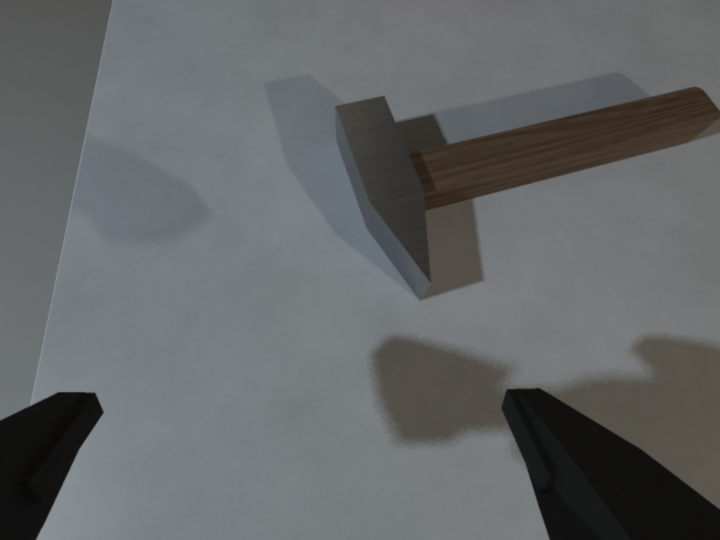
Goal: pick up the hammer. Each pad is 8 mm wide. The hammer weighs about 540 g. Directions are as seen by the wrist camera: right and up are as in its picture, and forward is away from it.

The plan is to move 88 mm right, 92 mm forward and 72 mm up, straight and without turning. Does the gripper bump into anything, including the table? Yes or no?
Yes
